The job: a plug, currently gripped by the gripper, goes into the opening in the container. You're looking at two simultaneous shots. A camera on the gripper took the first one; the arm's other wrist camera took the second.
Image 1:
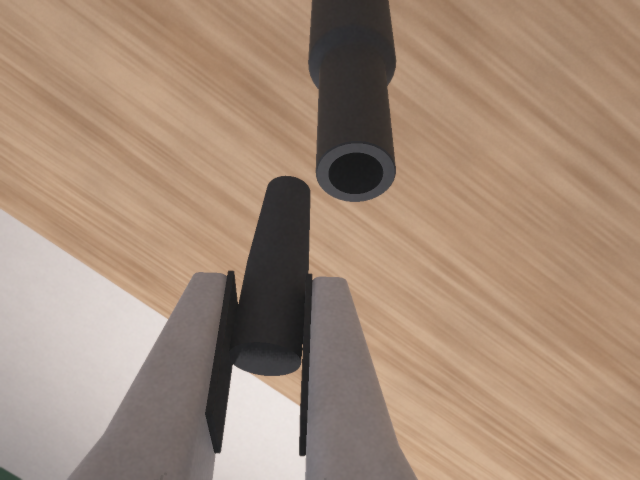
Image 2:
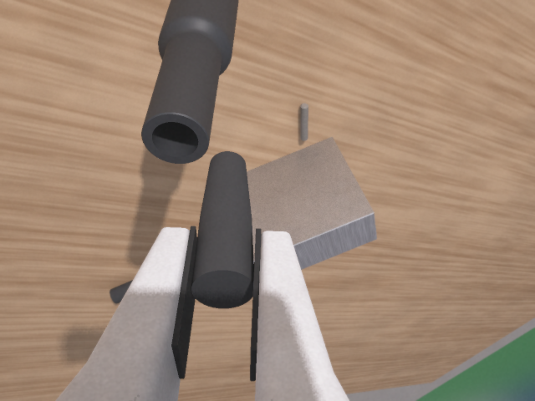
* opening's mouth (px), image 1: (355, 174)
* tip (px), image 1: (288, 191)
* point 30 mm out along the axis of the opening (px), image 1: (358, 264)
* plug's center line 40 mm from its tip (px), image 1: (267, 338)
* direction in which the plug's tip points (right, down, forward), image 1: [0.07, -0.79, 0.62]
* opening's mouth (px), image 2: (175, 140)
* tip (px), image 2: (227, 165)
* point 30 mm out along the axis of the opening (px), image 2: (158, 215)
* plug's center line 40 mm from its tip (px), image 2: (223, 273)
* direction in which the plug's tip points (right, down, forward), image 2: [-0.04, -0.68, 0.73]
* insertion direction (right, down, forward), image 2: [0.02, -0.74, 0.68]
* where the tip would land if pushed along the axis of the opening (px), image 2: (230, 145)
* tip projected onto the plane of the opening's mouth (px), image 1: (290, 167)
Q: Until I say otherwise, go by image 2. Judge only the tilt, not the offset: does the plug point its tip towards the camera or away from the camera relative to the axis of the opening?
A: away
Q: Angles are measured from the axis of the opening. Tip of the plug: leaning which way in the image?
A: Left
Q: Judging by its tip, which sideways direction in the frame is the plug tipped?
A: Left
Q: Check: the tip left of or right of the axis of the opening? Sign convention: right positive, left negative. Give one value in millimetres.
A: 16.5
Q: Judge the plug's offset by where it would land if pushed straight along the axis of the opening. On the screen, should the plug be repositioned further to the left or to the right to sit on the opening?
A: It should be repositioned further to the left.
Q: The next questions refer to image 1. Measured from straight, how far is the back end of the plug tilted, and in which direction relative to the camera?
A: 5°, away from the camera
